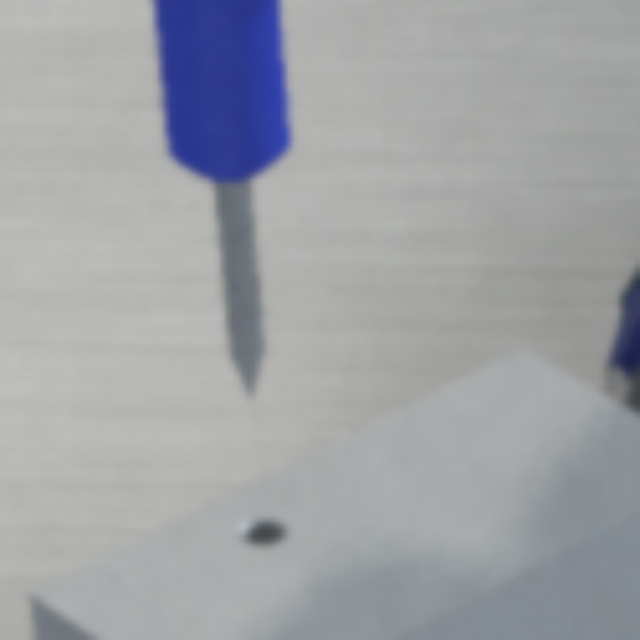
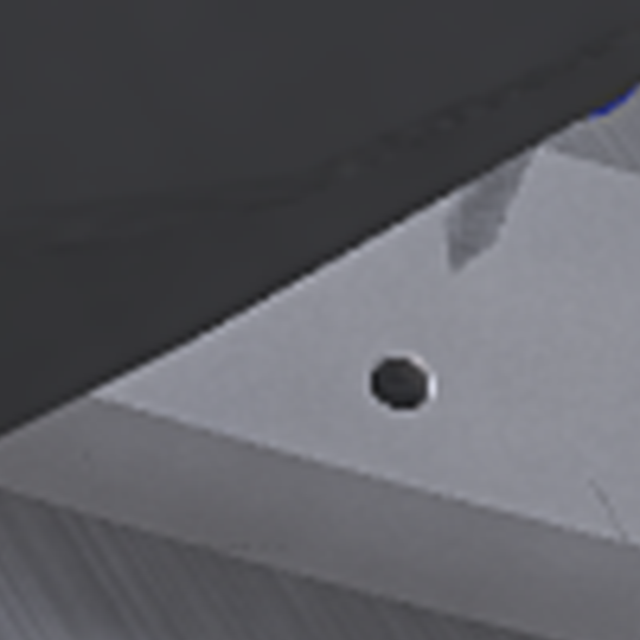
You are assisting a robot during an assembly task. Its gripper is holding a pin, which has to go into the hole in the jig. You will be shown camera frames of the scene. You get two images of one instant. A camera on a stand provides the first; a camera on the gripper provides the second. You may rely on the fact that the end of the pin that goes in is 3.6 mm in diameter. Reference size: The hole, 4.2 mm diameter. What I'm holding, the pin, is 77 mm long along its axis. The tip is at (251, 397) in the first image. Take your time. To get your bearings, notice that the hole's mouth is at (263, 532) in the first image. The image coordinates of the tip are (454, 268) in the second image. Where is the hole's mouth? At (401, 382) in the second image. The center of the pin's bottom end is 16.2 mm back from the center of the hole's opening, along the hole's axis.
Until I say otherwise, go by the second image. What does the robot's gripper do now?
It's lined up and straight, so slide it straight in.
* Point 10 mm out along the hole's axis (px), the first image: (256, 447)
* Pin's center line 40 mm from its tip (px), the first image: (218, 26)
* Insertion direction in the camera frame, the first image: [0.00, 0.78, 0.62]
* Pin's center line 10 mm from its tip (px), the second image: (486, 191)
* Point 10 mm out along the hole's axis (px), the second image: (428, 315)
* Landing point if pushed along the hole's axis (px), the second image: (408, 378)
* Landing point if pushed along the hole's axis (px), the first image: (262, 535)
